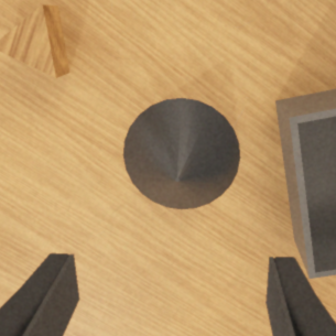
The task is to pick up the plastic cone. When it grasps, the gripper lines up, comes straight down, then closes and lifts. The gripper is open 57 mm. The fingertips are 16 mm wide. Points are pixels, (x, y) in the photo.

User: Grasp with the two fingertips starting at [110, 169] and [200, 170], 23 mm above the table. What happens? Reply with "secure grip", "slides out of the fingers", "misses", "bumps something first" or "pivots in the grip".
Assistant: bumps something first
